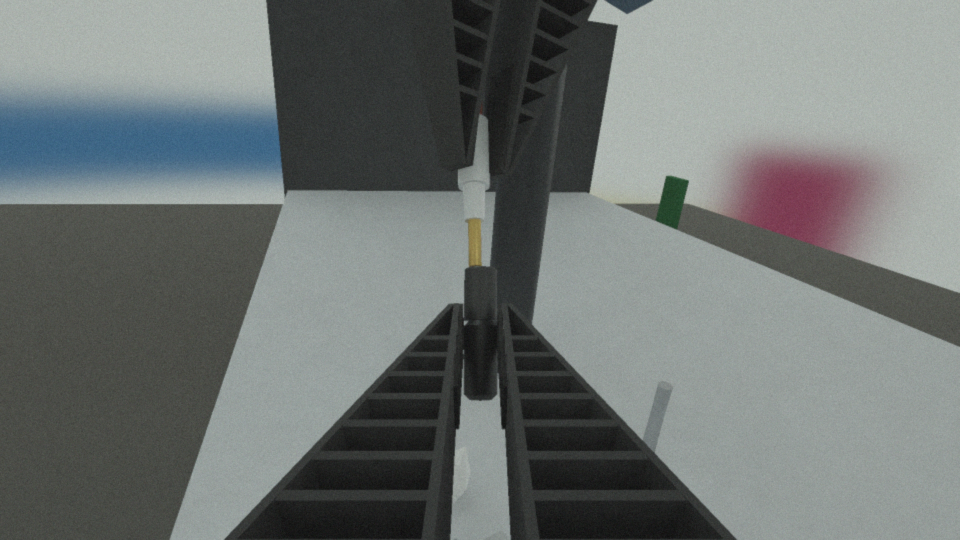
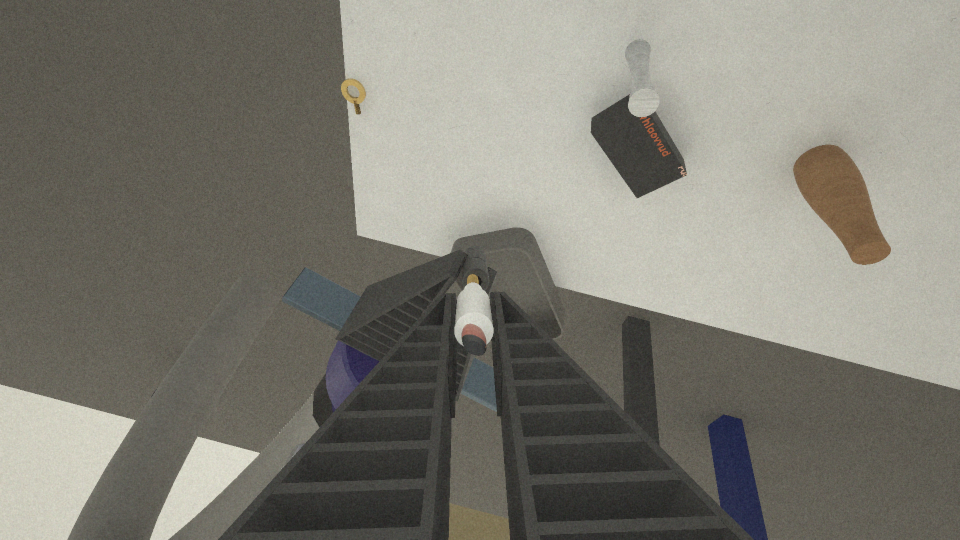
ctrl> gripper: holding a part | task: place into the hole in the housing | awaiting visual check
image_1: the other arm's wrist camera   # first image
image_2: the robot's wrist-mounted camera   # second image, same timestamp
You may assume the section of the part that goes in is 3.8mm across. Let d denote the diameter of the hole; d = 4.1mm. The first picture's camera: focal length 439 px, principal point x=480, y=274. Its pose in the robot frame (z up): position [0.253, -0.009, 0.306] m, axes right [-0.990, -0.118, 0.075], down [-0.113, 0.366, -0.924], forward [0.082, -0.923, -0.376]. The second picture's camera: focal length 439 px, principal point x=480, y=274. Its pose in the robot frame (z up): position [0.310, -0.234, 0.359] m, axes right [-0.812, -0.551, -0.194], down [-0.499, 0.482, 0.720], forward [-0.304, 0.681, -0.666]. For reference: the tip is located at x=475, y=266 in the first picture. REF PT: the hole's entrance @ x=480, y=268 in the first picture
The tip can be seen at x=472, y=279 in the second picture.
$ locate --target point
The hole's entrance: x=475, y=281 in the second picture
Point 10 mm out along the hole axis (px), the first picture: x=480, y=235
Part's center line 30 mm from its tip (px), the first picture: x=473, y=171
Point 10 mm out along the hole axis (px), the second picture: x=476, y=291
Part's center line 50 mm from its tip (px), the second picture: x=474, y=336
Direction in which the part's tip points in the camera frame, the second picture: [-0.02, -0.26, 0.97]
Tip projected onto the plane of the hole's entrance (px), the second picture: x=472, y=278
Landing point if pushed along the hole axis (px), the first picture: x=475, y=269
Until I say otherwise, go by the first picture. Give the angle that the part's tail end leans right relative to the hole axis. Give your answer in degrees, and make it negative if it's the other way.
-1.1
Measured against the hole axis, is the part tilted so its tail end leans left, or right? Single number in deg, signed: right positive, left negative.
-1.1
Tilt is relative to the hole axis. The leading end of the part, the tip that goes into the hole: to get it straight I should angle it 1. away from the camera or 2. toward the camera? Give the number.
1
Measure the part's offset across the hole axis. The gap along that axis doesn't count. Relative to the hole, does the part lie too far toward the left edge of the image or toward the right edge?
It lies too far toward the left edge.
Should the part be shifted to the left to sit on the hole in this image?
No
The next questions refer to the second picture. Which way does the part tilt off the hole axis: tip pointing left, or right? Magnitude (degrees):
0.0°
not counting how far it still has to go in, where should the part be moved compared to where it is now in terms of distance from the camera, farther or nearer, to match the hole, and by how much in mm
farther, 1.1 mm
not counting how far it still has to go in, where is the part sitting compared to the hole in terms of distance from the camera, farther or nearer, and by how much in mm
nearer, 1.1 mm
